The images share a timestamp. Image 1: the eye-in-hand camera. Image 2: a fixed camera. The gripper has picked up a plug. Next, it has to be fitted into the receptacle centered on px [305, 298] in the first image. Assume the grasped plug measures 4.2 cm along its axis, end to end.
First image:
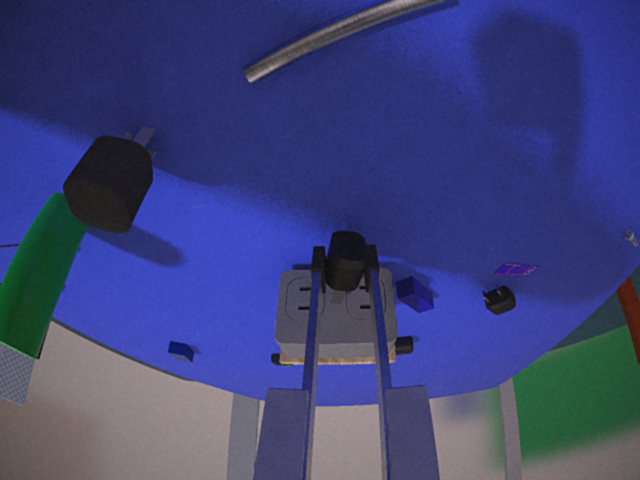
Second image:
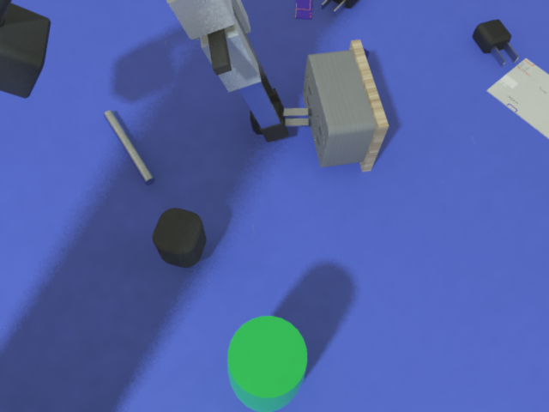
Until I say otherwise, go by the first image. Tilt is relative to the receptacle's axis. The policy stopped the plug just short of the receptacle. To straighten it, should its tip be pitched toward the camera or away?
Its tip should be pitched away from the camera.
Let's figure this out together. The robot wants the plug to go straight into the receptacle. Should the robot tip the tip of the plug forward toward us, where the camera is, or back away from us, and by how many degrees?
Back away from us, 5 degrees.
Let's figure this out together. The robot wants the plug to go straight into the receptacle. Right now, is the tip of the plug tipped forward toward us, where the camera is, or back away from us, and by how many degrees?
Forward toward us, 5 degrees.
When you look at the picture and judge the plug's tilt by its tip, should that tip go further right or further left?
The tip should go further right.
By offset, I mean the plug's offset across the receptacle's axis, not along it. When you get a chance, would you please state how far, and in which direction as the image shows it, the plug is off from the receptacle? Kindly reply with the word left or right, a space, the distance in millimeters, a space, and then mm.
right 17.9 mm
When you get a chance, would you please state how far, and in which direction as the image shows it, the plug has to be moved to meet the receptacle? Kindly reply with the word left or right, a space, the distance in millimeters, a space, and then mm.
left 17.9 mm
